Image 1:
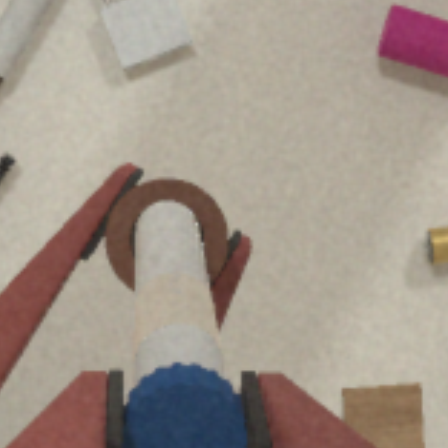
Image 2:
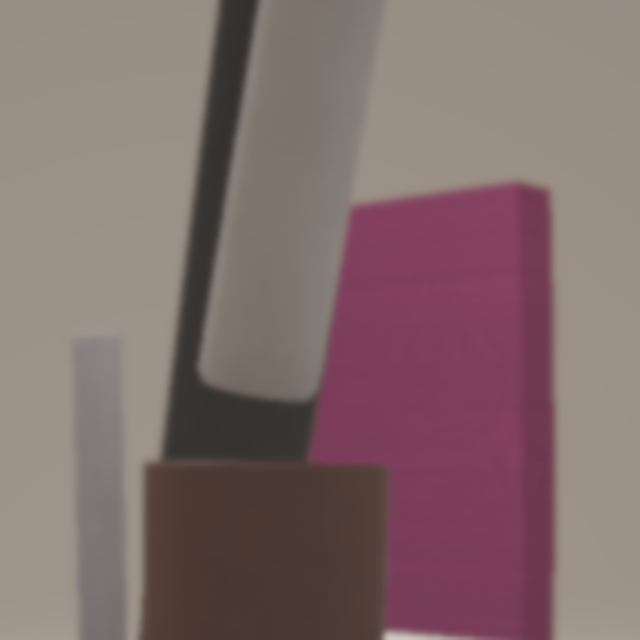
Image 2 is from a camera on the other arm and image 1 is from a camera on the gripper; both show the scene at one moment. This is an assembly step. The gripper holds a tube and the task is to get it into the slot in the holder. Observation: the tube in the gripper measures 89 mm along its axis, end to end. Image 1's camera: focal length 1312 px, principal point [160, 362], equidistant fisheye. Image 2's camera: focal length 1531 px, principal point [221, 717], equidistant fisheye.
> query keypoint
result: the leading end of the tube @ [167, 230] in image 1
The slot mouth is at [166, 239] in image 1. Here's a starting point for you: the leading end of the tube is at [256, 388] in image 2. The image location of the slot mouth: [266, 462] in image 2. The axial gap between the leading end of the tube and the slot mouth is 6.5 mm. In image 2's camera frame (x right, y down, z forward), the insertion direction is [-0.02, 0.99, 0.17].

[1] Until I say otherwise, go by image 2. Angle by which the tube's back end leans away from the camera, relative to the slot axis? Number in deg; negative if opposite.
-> -11
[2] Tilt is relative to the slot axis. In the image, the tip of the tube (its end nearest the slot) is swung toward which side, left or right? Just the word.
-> left
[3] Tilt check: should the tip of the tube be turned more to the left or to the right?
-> right
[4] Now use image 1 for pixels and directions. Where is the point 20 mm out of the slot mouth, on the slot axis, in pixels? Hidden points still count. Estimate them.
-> [167, 241]
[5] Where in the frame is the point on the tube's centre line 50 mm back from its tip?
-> [175, 323]
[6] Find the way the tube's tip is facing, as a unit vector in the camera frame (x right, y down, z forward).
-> [-0.02, -0.34, 0.94]
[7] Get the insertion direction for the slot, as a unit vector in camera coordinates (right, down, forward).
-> [0.00, -0.11, 0.99]
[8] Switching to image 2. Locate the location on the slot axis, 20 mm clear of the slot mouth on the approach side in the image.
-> [269, 235]
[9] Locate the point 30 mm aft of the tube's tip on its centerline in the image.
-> [314, 53]
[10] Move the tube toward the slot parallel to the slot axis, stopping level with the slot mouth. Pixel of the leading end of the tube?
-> [255, 461]
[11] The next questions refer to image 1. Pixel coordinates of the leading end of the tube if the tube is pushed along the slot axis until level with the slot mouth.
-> [167, 229]
